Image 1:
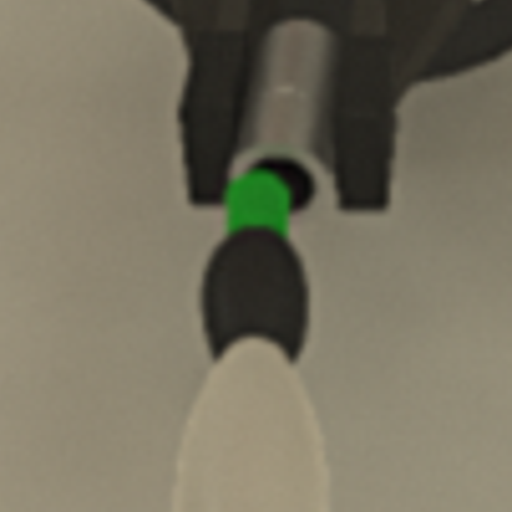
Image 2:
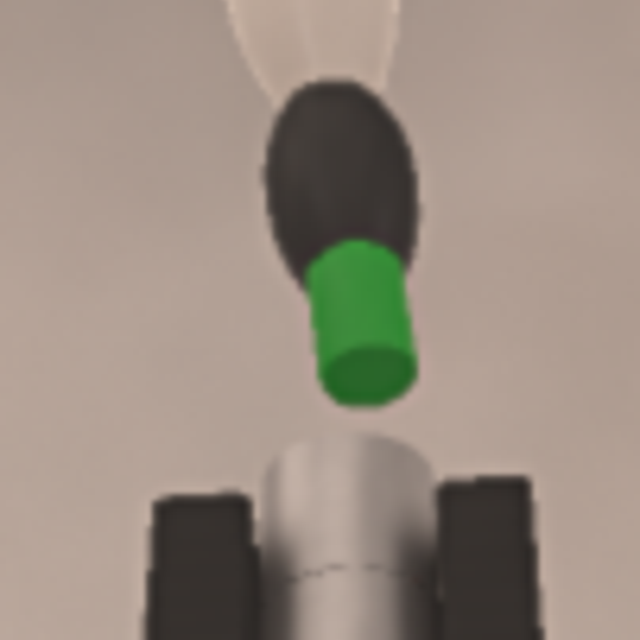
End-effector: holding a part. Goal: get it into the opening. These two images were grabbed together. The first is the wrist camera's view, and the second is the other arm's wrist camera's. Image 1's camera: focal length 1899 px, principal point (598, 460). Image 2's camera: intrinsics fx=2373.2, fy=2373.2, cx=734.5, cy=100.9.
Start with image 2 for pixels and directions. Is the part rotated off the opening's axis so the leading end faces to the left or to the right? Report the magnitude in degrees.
right, 6°
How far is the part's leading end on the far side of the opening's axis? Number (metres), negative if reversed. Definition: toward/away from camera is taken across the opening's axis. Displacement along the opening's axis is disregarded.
-0.0030
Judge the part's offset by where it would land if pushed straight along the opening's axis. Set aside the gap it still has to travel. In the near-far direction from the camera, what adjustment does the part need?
Move it farther from the camera.
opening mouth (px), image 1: (280, 185)
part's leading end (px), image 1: (257, 195)
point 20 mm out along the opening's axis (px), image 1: (258, 307)
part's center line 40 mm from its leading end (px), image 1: (252, 479)
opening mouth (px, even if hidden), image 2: (349, 488)
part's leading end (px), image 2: (369, 377)
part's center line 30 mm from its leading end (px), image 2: (323, 64)
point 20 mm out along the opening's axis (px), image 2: (348, 249)
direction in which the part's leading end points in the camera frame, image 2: [0.22, 0.65, -0.73]
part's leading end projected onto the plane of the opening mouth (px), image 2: (370, 454)
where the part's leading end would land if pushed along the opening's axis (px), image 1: (264, 160)
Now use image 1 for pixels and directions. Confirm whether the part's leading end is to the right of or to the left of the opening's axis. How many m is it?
left, 0.0020 m
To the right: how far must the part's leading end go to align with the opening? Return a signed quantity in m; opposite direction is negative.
+0.0020
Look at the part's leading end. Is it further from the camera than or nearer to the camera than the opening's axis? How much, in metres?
nearer, 0.0026 m
